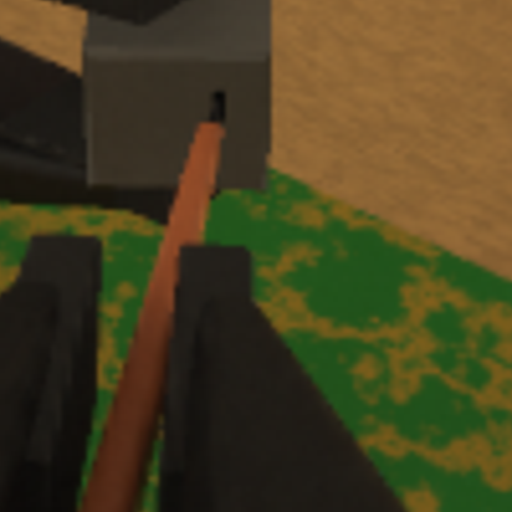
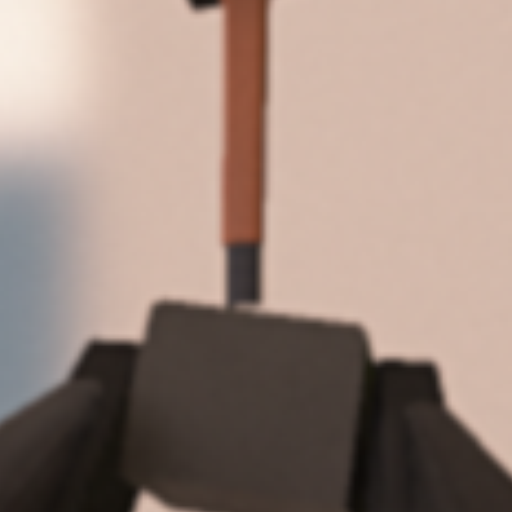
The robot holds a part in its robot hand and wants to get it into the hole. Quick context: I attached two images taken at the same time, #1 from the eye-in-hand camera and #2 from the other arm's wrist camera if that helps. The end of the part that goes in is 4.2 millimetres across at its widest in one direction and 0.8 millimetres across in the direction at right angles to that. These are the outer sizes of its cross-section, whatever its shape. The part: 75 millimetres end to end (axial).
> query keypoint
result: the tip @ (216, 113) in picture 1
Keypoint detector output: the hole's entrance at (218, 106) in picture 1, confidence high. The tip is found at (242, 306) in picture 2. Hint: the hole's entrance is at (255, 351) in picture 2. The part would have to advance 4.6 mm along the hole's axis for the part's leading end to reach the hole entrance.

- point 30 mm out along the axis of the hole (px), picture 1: (211, 285)
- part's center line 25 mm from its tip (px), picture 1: (185, 230)
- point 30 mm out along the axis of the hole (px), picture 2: (299, 101)
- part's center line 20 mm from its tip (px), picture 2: (244, 132)
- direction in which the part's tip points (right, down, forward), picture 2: [0.00, 0.90, -0.43]
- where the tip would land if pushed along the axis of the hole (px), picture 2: (234, 348)
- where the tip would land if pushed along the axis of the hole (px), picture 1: (217, 90)

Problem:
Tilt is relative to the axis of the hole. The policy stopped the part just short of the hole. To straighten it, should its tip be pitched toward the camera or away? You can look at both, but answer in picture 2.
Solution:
Its tip should be pitched toward the camera.

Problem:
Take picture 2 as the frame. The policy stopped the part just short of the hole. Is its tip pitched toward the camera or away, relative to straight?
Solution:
Its tip is pitched away from the camera.

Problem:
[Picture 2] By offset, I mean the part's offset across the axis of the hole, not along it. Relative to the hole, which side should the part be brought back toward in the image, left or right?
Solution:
Right

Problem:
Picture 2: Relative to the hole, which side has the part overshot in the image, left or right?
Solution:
Left

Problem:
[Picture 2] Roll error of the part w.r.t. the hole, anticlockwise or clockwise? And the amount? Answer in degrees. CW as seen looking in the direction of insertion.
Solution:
Hard to tell from this view: somewhere between 26 degrees clockwise and 9 degrees anticlockwise. A closer look or another angle would help.

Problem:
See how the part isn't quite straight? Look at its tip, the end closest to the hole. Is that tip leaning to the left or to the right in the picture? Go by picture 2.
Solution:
Right

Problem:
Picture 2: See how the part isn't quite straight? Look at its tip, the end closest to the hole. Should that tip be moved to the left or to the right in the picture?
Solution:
Left

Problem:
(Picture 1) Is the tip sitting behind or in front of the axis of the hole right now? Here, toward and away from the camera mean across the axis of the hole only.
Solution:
in front

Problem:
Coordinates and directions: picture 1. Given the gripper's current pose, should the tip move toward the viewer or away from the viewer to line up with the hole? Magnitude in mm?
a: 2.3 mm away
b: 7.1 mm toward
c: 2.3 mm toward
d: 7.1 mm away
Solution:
a

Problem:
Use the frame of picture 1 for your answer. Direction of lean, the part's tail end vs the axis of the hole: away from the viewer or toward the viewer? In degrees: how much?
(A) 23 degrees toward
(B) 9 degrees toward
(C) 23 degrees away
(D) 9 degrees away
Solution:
B

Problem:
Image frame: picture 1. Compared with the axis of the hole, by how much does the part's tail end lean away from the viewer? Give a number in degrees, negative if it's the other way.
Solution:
-9
